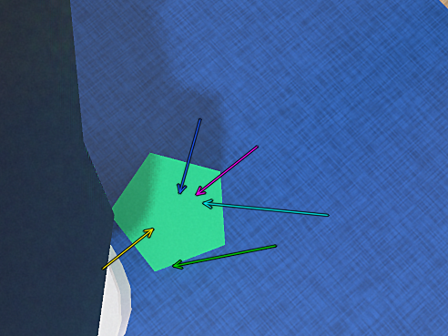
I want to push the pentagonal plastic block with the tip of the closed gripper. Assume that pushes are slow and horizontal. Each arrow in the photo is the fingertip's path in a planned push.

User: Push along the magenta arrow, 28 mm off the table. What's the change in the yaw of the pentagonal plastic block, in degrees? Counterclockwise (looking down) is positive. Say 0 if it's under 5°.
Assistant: 0
